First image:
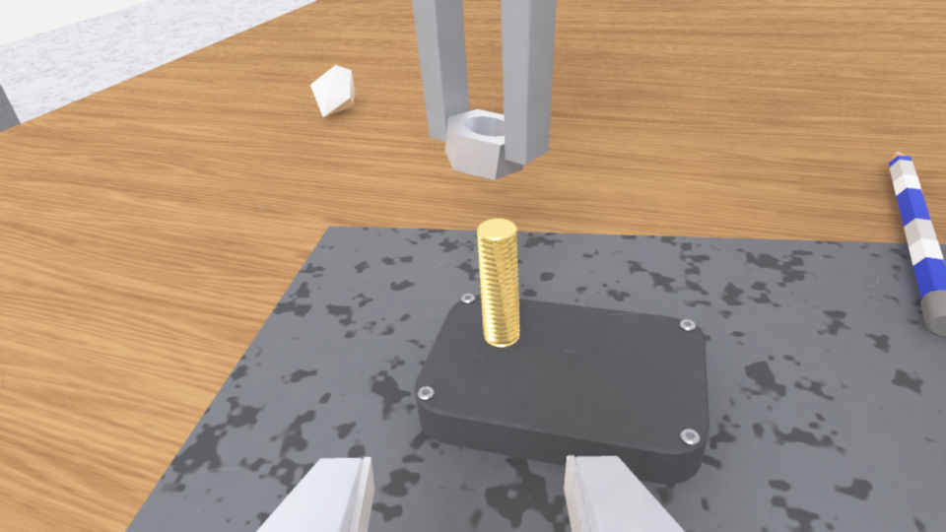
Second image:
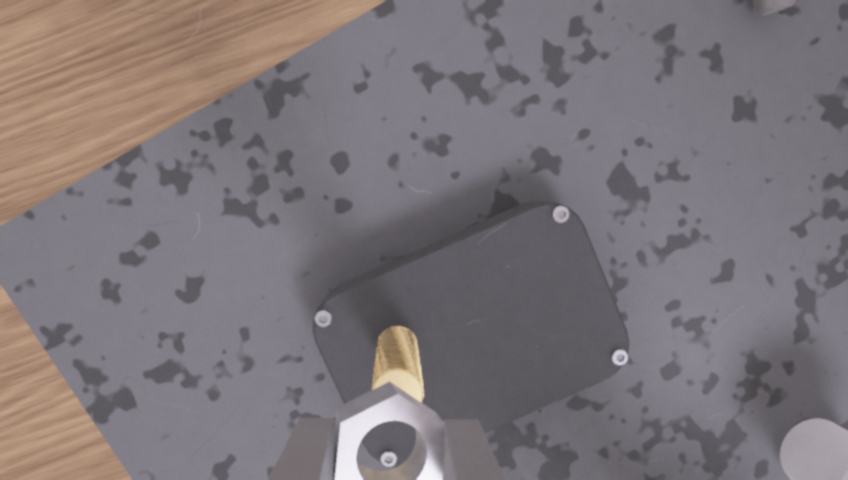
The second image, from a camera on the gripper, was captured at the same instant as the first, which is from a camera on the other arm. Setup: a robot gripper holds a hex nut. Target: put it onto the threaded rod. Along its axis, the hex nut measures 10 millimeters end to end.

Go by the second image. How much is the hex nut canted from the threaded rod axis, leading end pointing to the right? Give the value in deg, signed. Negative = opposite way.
-8.9
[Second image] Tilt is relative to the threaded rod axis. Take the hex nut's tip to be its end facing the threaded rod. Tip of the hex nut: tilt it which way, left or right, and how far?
8.9° to the right
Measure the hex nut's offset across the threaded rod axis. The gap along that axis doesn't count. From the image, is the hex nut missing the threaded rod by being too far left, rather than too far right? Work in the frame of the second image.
Yes
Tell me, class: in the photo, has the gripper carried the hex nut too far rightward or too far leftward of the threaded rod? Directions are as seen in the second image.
It has carried it too far leftward.
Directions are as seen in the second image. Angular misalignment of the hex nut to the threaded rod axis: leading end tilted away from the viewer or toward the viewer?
Away
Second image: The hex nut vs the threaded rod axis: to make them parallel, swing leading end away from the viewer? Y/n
No
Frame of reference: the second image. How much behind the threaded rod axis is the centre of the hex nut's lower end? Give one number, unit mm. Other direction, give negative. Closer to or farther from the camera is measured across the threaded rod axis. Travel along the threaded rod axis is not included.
1.1
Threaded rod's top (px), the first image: (496, 228)
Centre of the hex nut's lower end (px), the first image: (483, 161)
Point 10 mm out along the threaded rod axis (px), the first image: (495, 198)
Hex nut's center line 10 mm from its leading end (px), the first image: (488, 126)
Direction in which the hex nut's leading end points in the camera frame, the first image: [-0.12, 0.80, 0.59]
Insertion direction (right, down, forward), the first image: [0.06, 0.82, 0.57]
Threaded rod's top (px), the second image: (397, 394)
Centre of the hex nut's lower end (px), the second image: (383, 438)
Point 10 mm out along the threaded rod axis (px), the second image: (397, 411)
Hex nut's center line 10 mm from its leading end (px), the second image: (391, 456)
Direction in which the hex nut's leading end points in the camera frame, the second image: [-0.20, -0.01, 0.98]
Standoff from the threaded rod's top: 21.1 mm
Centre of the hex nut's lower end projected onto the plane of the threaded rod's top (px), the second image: (385, 399)
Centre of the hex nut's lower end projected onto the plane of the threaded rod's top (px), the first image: (487, 227)
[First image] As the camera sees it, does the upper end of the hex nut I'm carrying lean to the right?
Yes
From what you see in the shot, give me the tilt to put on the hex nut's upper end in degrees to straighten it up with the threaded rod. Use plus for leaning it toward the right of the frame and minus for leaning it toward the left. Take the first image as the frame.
-10.4°
